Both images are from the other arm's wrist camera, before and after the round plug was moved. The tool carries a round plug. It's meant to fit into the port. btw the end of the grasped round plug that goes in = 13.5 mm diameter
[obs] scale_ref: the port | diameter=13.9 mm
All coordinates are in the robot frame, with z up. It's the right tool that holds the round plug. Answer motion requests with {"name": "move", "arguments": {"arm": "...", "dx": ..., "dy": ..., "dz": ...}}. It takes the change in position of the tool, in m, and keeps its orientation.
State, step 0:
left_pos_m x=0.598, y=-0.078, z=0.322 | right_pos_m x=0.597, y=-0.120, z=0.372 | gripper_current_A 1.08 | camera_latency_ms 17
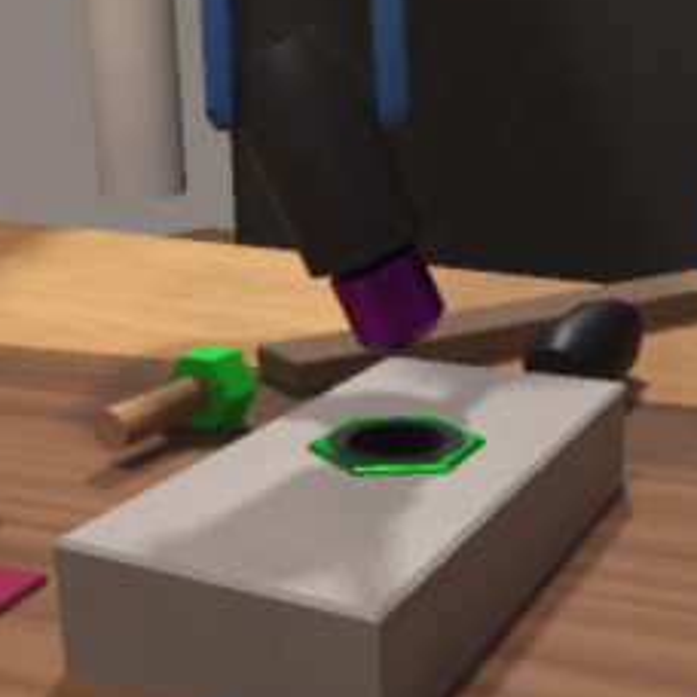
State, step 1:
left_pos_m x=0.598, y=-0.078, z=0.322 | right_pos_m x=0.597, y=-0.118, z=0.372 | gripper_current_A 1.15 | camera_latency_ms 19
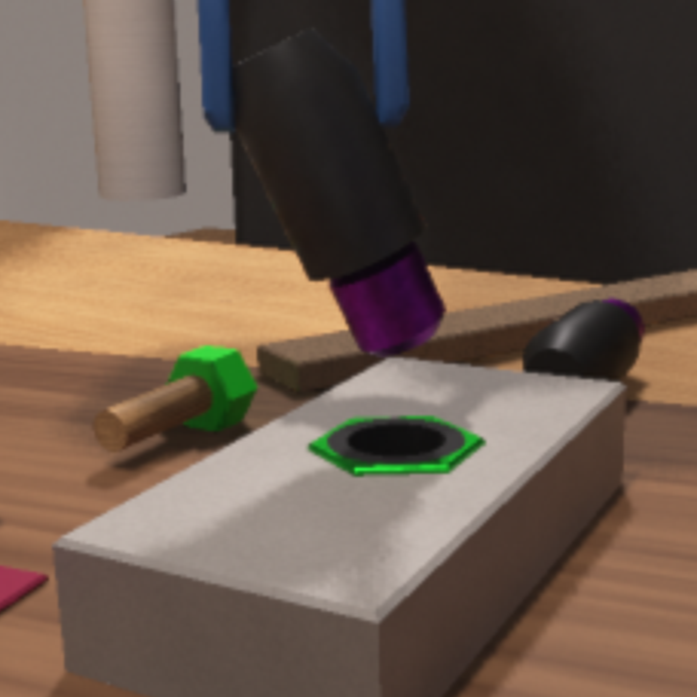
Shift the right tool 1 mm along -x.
{"name": "move", "arguments": {"arm": "right", "dx": -0.001, "dy": 0.000, "dz": 0.000}}
